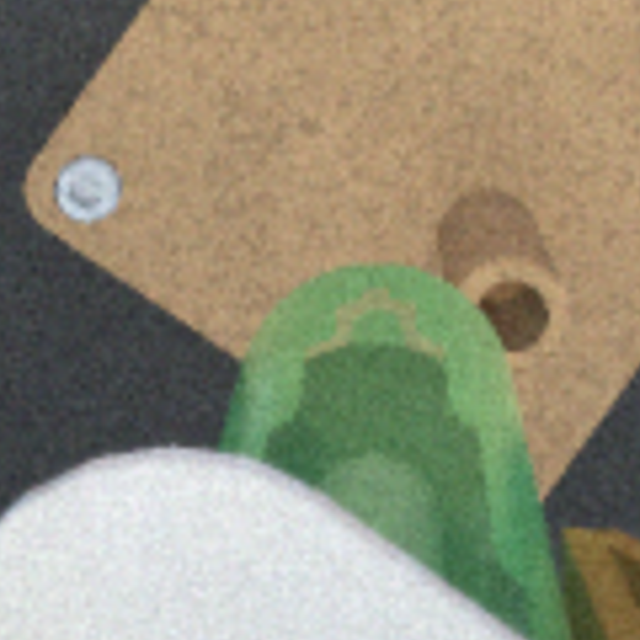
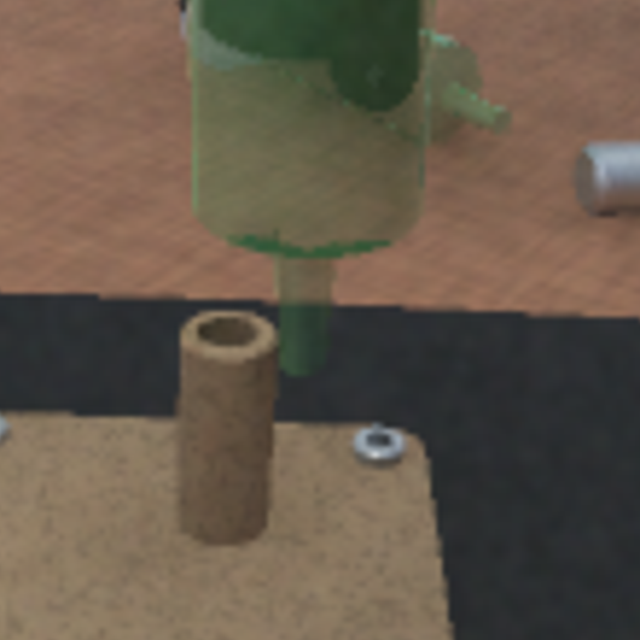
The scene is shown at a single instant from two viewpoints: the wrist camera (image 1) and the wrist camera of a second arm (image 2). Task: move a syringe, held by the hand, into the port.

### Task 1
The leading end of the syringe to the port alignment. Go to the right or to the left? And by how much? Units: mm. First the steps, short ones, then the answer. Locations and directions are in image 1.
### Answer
Leading end at (376, 335), port at (511, 316)
Gap along the axis ≈ 1.8 mm
Pushed straight in, it lands at (376, 327)
Its miss has a component of 134.9 px to the left
Scale that way ≈ 12.31 px/mm
Offset = 134.9 / 12.31 = 11.0 mm
Final answer: 11.0 mm right

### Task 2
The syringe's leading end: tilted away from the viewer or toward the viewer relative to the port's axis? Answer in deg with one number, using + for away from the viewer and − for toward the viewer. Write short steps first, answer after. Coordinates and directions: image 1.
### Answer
If it were straight, the syringe would be seen about 19° from end-on
It's seen about 16° from end-on
Its tail end leans 19 - 16 = 3° toward the viewer, so its leading end points away from the viewer
Final answer: 3

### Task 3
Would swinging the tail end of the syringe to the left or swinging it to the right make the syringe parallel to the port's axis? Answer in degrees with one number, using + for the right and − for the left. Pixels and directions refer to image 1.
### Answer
1

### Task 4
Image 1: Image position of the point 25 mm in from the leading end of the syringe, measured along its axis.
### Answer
(374, 443)

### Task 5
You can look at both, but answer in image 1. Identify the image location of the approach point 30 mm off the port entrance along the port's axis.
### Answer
(558, 469)

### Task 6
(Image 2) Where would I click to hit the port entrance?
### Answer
(228, 332)

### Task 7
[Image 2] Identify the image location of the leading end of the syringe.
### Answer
(302, 362)

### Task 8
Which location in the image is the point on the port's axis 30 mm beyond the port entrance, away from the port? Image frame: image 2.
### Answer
(237, 32)

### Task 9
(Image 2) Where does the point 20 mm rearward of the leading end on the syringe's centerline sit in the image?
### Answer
(308, 163)

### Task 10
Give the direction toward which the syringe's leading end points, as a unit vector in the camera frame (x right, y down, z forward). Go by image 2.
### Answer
[0.02, 0.81, 0.59]

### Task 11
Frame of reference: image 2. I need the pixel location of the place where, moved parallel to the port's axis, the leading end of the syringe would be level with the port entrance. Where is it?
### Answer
(301, 380)

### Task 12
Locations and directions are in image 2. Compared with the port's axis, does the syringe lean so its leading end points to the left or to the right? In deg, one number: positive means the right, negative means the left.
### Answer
1

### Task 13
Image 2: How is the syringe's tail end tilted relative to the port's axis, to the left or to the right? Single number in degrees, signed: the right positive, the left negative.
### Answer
-1

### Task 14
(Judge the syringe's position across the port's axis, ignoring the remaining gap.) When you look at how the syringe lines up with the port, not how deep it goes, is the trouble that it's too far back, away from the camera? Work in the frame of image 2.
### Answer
No

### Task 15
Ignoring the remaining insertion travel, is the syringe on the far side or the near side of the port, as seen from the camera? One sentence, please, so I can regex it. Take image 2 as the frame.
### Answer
It is on the near side.
